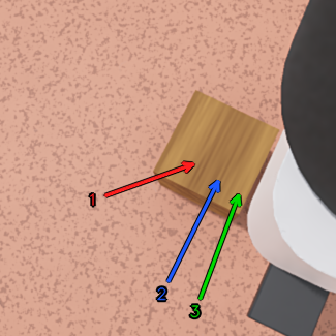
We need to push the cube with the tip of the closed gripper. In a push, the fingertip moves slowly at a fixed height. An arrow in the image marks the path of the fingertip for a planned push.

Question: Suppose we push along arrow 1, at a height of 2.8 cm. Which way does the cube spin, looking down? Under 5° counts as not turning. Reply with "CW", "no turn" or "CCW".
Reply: no turn

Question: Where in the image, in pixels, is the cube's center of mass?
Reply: [215, 159]

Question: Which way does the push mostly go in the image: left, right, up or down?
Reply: right

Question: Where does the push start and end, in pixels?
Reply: From [106, 195] to [192, 164]
